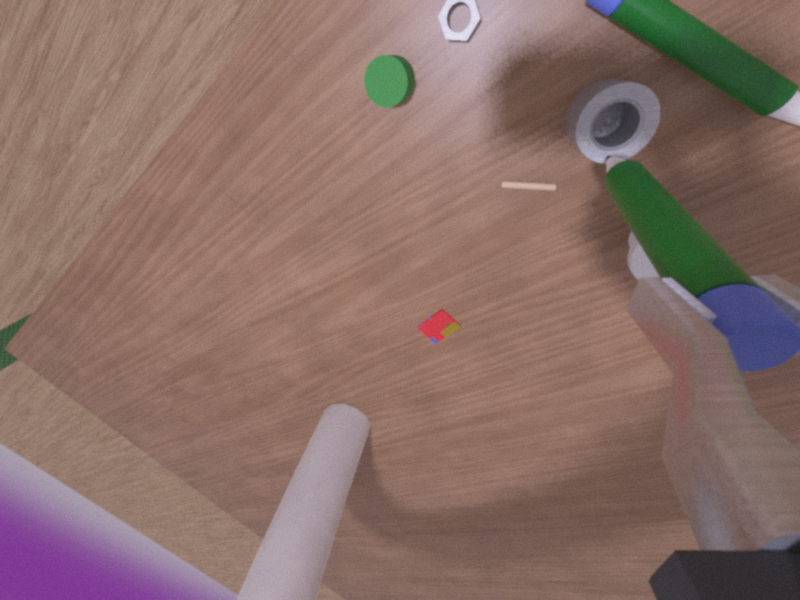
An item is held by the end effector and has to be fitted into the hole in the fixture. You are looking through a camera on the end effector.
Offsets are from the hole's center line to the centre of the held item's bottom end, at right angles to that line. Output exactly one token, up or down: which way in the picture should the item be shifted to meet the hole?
up
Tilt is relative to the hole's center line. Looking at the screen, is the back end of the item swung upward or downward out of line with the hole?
downward
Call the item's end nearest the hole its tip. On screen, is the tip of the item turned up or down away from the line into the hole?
up
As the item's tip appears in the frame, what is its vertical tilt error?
Tip tilted up
